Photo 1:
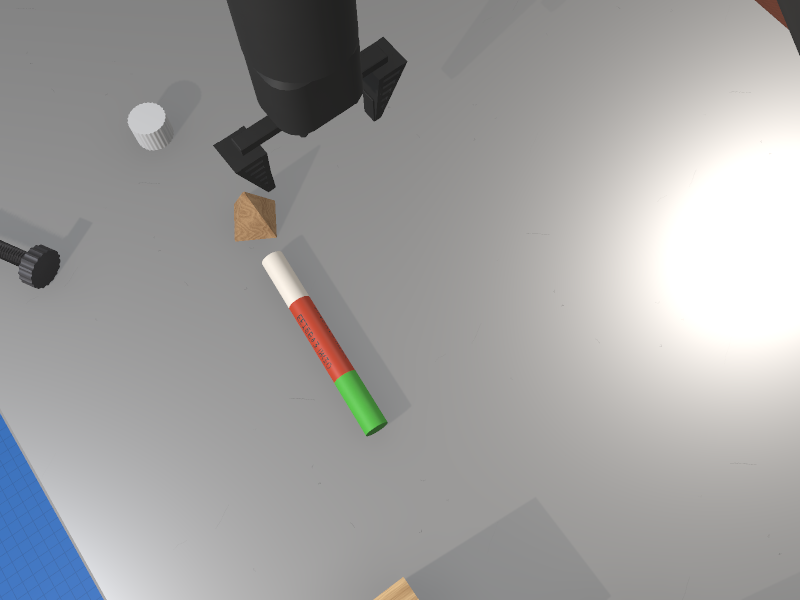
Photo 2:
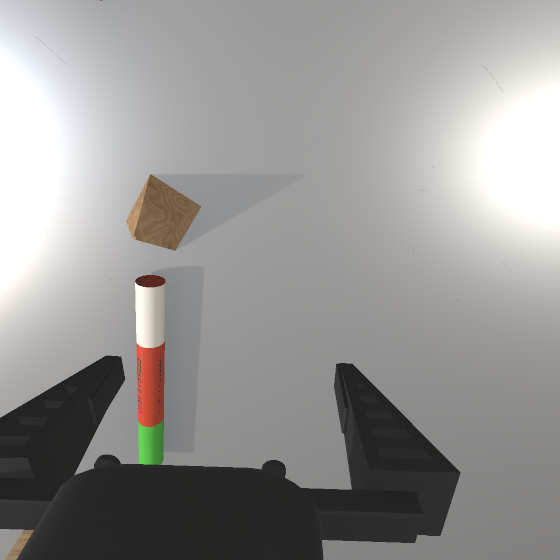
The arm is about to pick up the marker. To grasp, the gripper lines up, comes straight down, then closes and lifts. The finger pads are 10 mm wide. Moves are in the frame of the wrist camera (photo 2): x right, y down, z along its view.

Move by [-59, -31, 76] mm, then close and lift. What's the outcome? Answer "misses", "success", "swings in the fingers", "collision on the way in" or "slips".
success

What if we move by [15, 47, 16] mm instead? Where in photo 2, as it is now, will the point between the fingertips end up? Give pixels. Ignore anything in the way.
[274, 479]

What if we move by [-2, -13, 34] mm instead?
[235, 321]

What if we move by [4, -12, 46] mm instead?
[251, 322]

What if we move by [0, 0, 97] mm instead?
[250, 332]
